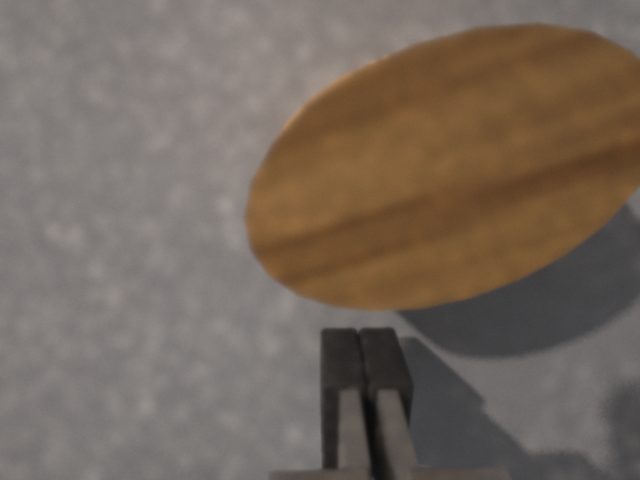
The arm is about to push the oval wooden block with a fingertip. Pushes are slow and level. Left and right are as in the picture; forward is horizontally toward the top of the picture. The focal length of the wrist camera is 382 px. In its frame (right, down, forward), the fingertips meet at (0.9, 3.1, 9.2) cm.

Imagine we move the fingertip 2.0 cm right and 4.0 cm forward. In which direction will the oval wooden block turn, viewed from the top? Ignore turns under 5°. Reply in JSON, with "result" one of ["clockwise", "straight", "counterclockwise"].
{"result": "counterclockwise"}

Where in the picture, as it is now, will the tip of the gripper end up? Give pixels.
(459, 209)

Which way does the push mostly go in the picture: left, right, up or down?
up

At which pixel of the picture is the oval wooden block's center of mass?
(416, 164)

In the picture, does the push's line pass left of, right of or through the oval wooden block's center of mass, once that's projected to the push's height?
Right of it

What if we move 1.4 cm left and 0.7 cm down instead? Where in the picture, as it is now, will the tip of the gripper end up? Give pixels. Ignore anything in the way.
(297, 353)
